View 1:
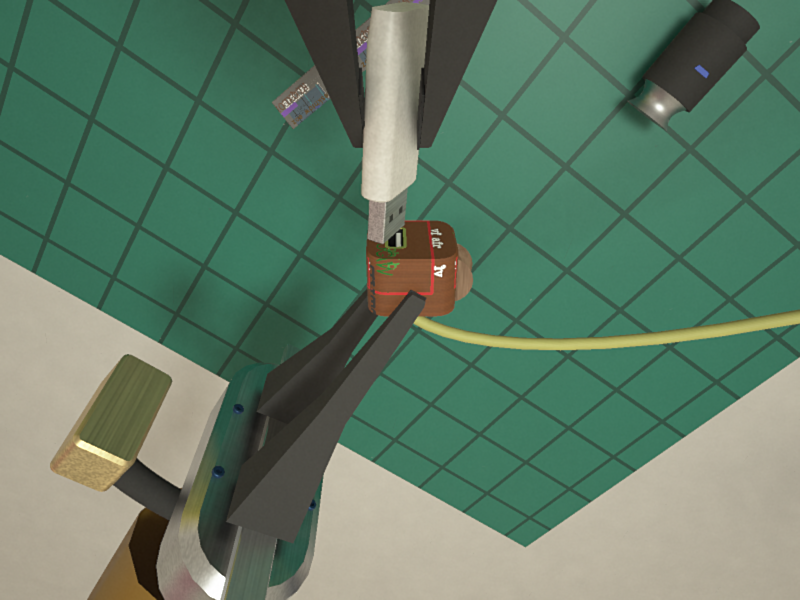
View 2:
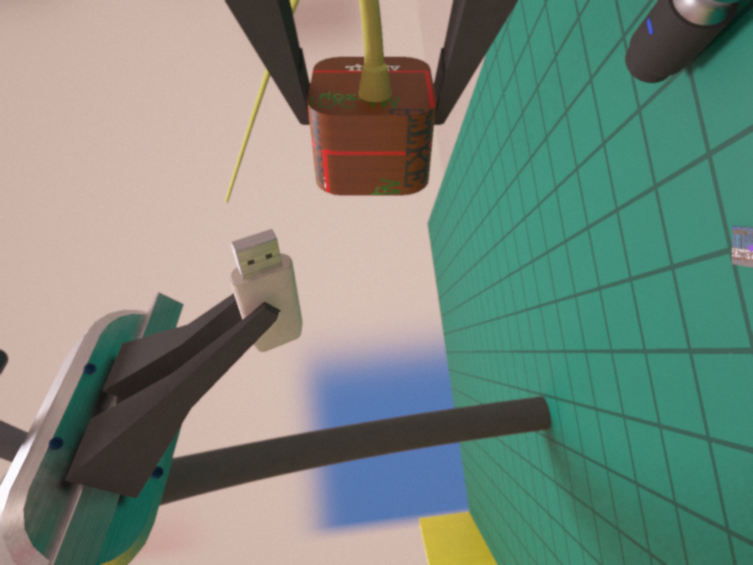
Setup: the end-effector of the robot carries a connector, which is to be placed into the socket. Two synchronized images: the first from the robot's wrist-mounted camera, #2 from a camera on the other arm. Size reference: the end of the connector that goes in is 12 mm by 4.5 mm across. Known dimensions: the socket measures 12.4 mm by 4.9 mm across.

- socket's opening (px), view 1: (395, 237)
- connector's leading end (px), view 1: (386, 232)
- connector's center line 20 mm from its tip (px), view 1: (391, 155)
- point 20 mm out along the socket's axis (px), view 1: (395, 178)
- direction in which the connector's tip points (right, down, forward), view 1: [-0.08, 0.81, 0.59]
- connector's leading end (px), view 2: (253, 239)
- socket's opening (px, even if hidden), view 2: (375, 174)
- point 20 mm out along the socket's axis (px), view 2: (375, 235)
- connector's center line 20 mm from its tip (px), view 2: (265, 285)
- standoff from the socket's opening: 19.2 mm
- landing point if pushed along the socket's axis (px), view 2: (239, 181)
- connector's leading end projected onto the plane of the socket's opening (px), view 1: (387, 295)

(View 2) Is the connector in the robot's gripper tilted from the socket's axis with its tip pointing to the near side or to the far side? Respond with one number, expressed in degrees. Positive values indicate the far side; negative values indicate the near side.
-4

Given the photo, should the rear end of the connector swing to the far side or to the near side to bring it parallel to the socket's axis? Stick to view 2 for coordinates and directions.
near side

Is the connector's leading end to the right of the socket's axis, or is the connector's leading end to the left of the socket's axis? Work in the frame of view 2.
left

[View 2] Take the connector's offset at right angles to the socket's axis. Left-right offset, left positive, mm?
33.3 mm

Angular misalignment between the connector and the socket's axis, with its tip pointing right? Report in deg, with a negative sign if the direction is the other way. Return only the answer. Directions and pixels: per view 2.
0

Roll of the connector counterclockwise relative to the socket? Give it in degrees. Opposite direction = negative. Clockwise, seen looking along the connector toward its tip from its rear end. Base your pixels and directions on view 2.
-27

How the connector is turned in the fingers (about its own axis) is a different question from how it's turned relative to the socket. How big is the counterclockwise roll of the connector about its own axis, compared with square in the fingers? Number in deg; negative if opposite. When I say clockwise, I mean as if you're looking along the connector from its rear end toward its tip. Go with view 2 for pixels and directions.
-27
